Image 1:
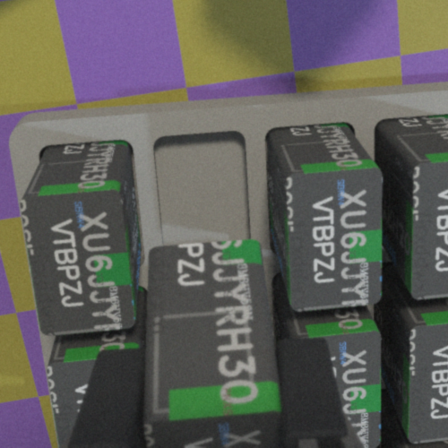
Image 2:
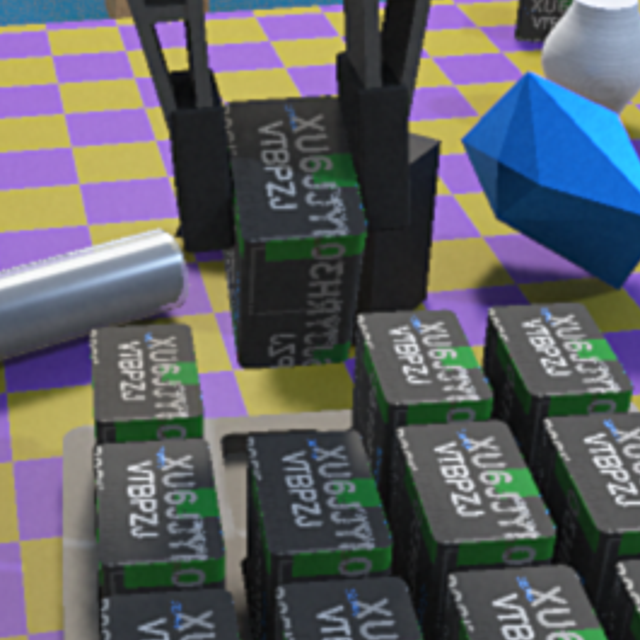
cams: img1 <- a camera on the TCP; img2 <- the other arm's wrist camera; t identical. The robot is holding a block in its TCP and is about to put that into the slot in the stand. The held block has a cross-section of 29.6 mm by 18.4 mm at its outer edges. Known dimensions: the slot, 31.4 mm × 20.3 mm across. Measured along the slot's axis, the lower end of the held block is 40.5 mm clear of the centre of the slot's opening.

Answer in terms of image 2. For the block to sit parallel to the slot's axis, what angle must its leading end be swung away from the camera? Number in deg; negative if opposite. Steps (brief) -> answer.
If it were straight, the block would be seen about 60° from end-on
It's seen about 40° from end-on
Its rear end leans 60 - 40 = 20° toward the camera, so its leading end points away from the camera
Answer: -20
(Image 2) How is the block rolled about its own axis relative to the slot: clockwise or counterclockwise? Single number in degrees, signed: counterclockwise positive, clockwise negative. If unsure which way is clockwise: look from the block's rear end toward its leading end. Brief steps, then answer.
Across its leading end, its midline runs from (228, 300) to (337, 292)
Matched to the slot, that would run from (228, 300) to (337, 292)
So it's rolled about 0°
Answer: 0
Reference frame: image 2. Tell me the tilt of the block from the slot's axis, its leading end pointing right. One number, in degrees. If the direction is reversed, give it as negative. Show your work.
Leading end at (283, 296)
30 mm back along its center line: (291, 169)
If it were straight, that would be at (287, 130)
The difference has a component of 5.3 px right
At about 6.51 px/mm, that's 5.3 / 6.51 = 0.8 mm
Its rear end leans asin(0.8 / 30) = 2° that way, so its leading end points left
Answer: -2
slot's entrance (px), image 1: (203, 199)
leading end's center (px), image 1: (209, 301)
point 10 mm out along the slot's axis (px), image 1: (205, 218)
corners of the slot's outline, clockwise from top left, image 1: (152, 136), (244, 129), (252, 258), (164, 266)
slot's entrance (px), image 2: (281, 480)
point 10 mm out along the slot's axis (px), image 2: (282, 436)
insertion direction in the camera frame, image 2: [0.01, 0.83, 0.55]
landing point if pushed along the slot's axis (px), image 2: (278, 486)
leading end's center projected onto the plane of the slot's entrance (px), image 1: (200, 207)
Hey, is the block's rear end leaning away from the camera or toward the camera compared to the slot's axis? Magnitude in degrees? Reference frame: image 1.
20 degrees away
